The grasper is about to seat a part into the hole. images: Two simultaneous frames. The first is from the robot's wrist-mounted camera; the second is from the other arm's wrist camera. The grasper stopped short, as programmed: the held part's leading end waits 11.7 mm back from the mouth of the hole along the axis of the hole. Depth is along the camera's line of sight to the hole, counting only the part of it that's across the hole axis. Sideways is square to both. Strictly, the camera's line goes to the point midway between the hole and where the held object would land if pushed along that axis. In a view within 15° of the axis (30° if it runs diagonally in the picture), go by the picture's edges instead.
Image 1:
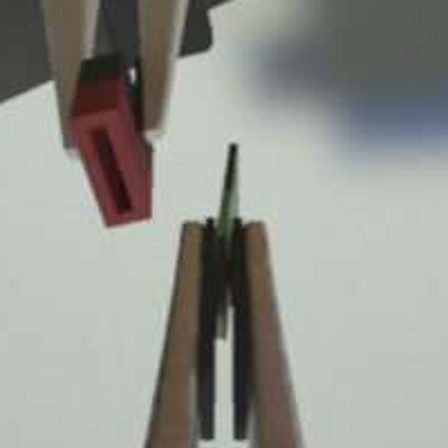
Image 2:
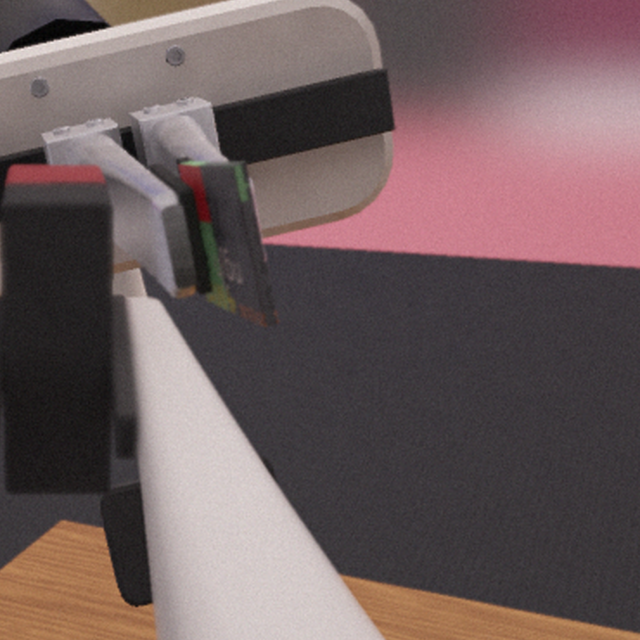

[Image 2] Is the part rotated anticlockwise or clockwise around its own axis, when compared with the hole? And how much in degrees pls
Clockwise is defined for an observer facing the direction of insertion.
clockwise, 12°
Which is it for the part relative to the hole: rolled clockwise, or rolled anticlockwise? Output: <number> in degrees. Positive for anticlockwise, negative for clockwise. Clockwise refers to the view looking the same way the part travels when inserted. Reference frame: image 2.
-12
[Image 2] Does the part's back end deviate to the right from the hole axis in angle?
no
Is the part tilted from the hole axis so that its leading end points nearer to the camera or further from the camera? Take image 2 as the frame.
nearer
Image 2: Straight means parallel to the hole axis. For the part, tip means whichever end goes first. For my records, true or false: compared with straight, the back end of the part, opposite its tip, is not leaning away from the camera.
False
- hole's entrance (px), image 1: (111, 171)
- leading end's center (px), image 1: (233, 188)
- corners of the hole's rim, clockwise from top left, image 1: (87, 130), (104, 126), (133, 210), (117, 213)
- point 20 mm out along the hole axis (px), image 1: (104, 230)
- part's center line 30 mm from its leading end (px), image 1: (222, 280)
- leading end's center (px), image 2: (255, 245)
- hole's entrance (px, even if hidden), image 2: (55, 290)
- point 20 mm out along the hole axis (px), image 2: (54, 257)
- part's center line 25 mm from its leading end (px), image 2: (209, 234)
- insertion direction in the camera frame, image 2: [0.01, 0.27, -0.96]
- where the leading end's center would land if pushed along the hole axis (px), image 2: (271, 264)
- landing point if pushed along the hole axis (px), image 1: (229, 156)
